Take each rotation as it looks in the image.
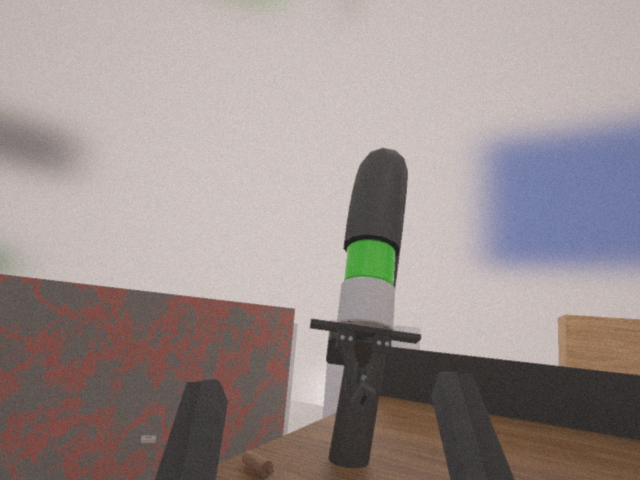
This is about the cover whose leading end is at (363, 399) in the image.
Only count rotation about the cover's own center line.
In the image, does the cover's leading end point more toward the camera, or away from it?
Toward

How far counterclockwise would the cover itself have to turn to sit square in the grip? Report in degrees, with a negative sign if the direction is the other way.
22
